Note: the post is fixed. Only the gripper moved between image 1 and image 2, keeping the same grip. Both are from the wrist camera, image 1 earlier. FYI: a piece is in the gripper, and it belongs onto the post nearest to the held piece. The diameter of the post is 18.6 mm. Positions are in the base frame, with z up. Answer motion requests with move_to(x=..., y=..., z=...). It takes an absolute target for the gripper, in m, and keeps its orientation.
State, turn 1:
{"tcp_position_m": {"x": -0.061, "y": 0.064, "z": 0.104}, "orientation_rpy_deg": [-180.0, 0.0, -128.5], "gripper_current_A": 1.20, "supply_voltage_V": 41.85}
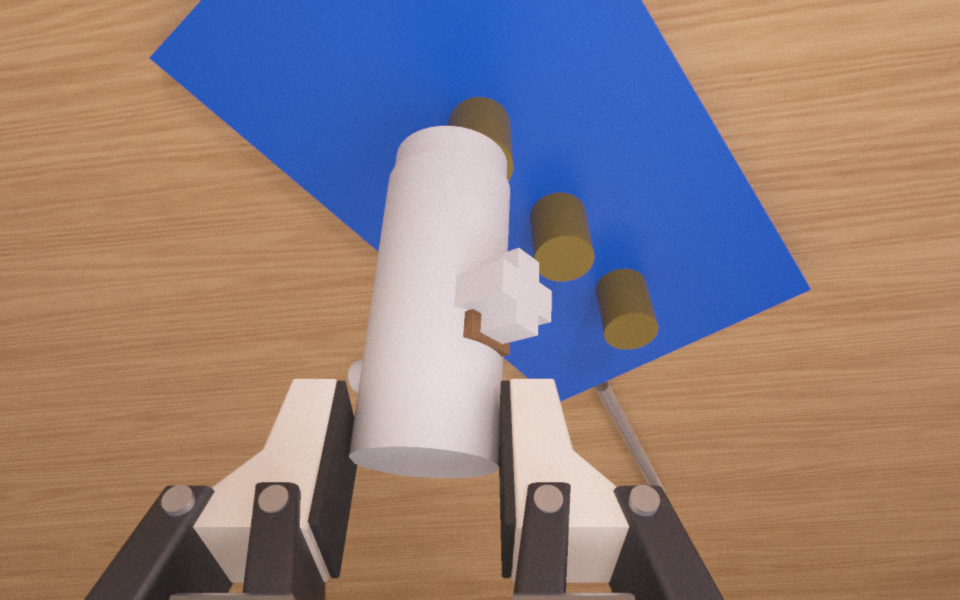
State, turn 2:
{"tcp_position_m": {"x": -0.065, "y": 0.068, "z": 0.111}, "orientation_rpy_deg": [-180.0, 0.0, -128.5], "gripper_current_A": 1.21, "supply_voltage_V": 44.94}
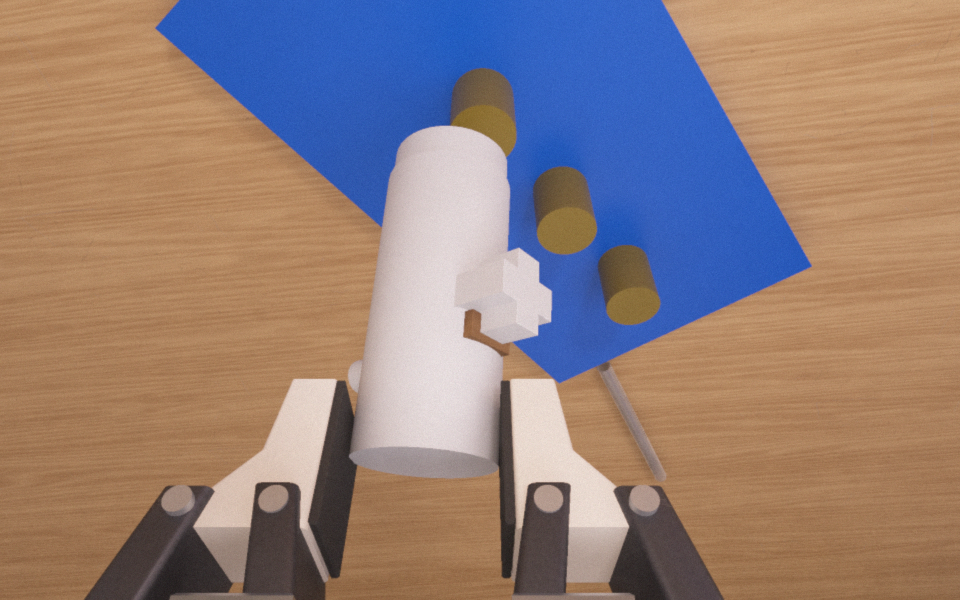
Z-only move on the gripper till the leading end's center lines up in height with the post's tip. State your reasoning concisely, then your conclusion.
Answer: Now at {"x": -0.065, "y": 0.068, "z": 0.111}
Move by {"x": 0.000, "y": 0.000, "z": -0.019}
x: -0.065 + 0.000 = -0.065
y: 0.068 + 0.000 = 0.068
z: 0.111 - 0.019 = 0.092
=> move_to(x=-0.065, y=0.068, z=0.092)

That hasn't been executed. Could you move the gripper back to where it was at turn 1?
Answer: move_to(x=-0.061, y=0.064, z=0.104)
